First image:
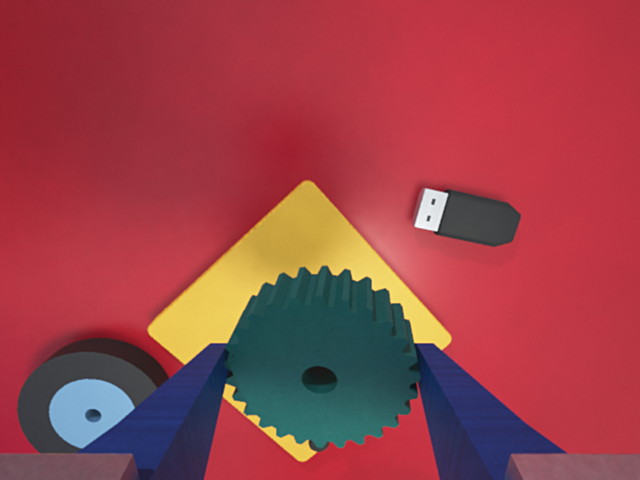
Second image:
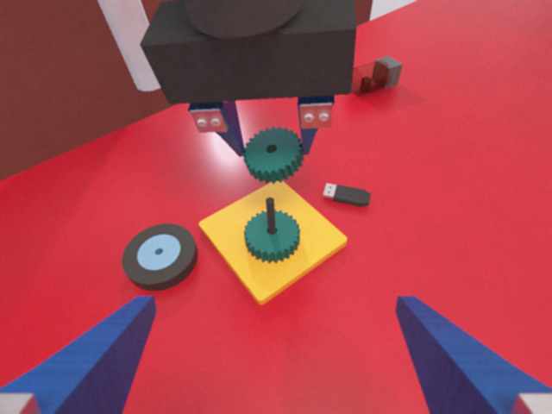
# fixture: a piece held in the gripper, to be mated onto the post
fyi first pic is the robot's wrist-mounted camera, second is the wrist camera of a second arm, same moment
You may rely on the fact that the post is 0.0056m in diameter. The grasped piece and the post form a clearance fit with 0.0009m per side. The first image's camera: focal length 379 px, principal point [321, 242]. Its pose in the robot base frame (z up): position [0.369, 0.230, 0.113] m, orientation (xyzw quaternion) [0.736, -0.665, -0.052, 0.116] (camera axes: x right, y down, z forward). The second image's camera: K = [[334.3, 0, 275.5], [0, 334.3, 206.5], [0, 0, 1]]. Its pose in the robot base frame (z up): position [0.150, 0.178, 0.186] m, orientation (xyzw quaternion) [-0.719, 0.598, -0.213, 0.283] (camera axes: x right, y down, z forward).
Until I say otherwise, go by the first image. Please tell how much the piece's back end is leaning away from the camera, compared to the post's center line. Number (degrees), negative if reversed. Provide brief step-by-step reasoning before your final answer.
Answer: Leading end at [324, 342]
10 mm back along its center line: [320, 373]
If it were straight, that would be at [328, 365]
The difference has a component of 6.9 px farther from the camera
At about 4.2 px/mm, that's 6.9 / 4.2 = 1.6 mm
Its back end leans asin(1.6 / 10) = 9° that way, so its leading end points closer to the camera
So: 9
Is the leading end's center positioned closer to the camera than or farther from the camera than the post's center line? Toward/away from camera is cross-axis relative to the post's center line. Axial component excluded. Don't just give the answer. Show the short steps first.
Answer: The first image: leading end at [324, 342], post at [319, 444]
The second image: leading end at [275, 159], post at [269, 199]
Let g be the gap along the axis, d the offset away from the first image's camera, and s the offset to the right in the first image
s ≈ 4.5 mm
In the first image it looks -21.0 mm out along the axis: 0.67 g + 0.74 d - 0.02 s = -21.0
In the second image it looks 27.7 mm out along the axis: 0.68 g - 0.73 d - 0.03 s = 27.7
Solving: g = 5.4 mm, d = -33.1 mm
So: closer
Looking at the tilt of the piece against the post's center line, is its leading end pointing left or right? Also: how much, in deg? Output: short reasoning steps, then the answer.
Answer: Leading end at [324, 342]
10 mm back along its center line: [320, 373]
If it were straight, that would be at [328, 365]
The difference has a component of 9.2 px left
At about 4.75 px/mm, that's 9.2 / 4.75 = 1.9 mm
Its back end leans asin(1.9 / 10) = 11° that way, so its leading end points right
So: right, 11 degrees
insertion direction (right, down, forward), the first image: [-0.08, -0.24, 0.97]
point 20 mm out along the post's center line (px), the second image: [268, 177]
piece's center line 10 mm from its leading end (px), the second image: [272, 150]
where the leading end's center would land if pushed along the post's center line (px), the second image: [275, 165]
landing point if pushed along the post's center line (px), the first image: [322, 331]
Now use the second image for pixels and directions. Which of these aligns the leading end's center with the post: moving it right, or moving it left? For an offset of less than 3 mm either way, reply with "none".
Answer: left
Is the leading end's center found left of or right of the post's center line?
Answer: right
